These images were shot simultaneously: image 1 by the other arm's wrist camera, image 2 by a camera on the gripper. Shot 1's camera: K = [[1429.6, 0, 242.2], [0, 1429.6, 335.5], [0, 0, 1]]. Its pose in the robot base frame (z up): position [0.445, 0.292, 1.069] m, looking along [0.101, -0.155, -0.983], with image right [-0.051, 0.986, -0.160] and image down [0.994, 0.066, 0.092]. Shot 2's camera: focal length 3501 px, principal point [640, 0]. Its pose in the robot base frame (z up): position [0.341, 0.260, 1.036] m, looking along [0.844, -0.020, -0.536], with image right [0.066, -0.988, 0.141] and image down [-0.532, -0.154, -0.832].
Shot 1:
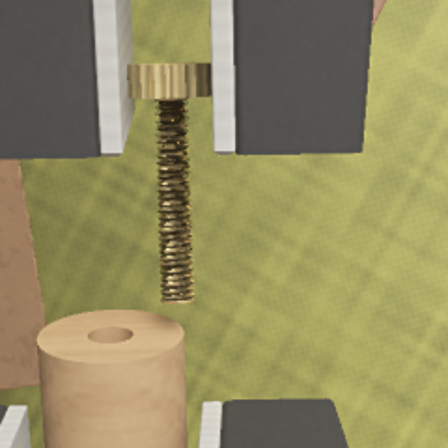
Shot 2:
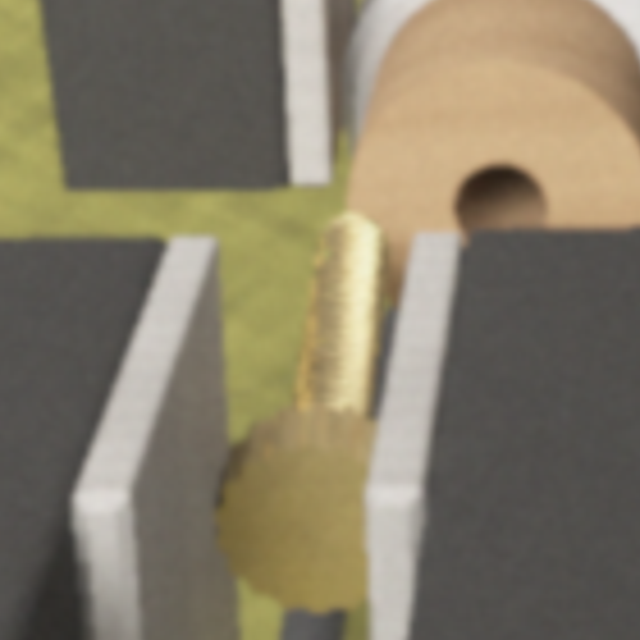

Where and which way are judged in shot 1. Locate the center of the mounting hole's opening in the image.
[110, 335]
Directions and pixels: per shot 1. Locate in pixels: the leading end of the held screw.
[177, 301]
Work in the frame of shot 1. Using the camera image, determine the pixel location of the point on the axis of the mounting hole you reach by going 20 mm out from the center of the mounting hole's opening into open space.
[98, 103]
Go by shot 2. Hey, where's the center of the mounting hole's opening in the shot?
[500, 207]
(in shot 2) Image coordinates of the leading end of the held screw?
[355, 245]
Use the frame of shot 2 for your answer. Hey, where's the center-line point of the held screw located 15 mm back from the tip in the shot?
[325, 452]
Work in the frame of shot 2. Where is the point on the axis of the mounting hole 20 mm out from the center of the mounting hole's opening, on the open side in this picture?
[476, 398]
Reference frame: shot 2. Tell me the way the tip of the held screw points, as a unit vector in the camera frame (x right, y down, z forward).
[0.00, -0.44, 0.90]
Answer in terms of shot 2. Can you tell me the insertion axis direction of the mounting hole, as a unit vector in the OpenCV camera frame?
[0.00, -0.28, 0.96]
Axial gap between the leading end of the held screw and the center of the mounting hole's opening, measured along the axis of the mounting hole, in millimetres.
2.8 mm
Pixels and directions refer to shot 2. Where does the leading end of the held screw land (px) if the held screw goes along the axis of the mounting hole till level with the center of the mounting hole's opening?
[360, 221]
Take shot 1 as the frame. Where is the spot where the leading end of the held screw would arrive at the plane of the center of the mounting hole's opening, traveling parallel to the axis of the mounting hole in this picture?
[178, 331]
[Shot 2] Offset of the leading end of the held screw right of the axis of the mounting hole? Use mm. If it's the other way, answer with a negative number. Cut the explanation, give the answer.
-5.6
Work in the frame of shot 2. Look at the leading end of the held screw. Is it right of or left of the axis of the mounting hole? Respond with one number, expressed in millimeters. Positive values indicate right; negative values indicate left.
-5.6
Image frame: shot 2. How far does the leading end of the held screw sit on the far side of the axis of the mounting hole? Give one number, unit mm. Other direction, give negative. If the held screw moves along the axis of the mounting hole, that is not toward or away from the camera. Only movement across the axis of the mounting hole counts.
+1.7
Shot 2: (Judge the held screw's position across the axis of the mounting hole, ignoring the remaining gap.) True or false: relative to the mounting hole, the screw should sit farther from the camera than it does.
False
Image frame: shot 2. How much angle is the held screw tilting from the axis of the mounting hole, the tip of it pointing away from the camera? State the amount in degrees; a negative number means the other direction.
-9.5
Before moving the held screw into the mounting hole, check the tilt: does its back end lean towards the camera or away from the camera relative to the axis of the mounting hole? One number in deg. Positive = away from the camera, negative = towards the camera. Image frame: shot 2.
+9.5
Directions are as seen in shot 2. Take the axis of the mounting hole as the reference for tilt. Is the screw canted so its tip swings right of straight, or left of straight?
Left
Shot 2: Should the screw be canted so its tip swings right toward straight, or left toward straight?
Right
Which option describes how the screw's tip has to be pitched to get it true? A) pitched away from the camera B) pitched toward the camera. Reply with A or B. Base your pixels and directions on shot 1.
A
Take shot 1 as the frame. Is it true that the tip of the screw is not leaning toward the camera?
No
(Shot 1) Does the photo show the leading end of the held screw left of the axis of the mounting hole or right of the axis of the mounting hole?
Right
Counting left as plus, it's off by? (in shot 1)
-5.8 mm
